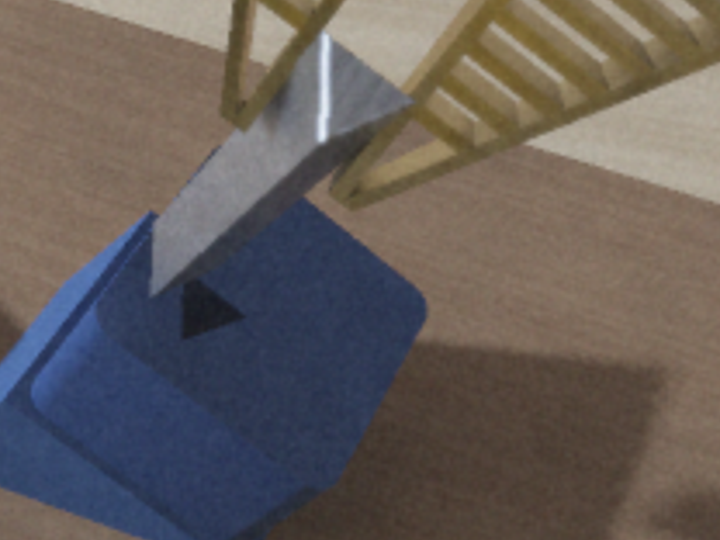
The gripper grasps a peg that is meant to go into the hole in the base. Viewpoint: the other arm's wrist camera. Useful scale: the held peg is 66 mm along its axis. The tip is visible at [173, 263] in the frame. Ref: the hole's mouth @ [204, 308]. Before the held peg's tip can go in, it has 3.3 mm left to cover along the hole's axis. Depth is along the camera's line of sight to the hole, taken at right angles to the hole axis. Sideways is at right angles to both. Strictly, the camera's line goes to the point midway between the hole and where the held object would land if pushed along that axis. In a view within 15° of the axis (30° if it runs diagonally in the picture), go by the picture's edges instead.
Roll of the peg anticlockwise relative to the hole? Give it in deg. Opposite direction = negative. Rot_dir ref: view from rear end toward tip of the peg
3

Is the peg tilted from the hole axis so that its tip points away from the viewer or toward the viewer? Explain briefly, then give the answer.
Tip at [173, 263]
50 mm back along its center line: [296, 146]
If it were straight, that would be at [364, 39]
The difference has a component of 106.5 px toward the viewer
At about 7.03 px/mm, that's 106.5 / 7.03 = 15.1 mm
Its rear end leans asin(15.1 / 50) = 18° that way, so its tip points away from the viewer
Final answer: away
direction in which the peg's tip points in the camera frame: [-0.33, 0.16, 0.93]
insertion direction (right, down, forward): [-0.47, 0.40, 0.79]
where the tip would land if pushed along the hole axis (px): [164, 275]
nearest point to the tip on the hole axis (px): [214, 297]
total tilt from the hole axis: 18 deg
